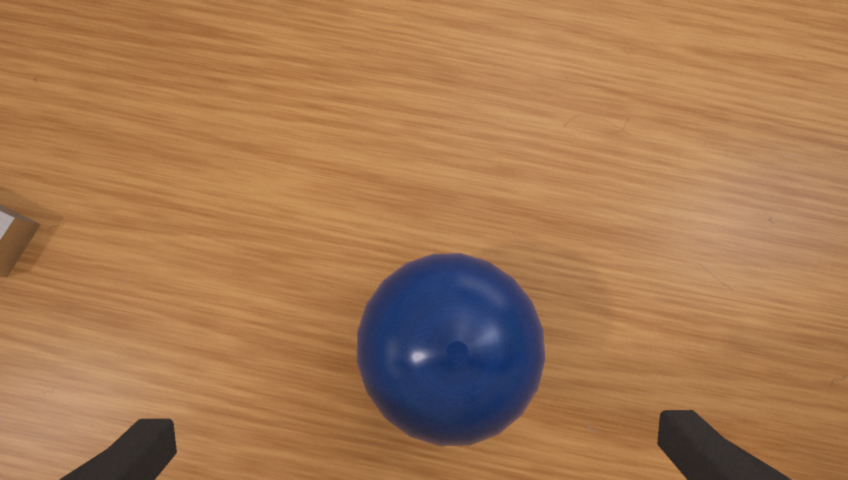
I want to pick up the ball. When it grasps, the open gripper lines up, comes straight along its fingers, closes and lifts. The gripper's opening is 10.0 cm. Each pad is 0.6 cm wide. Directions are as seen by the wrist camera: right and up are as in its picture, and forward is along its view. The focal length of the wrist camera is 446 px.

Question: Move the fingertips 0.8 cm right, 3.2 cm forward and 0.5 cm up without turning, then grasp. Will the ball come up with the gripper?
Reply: Yes

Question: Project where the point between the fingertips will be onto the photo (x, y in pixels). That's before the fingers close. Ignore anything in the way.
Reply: (448, 365)

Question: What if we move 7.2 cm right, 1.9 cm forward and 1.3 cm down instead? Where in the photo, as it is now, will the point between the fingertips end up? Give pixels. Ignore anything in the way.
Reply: (707, 450)

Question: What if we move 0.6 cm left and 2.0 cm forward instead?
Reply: (396, 397)

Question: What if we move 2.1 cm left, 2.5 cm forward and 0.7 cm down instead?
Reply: (340, 417)
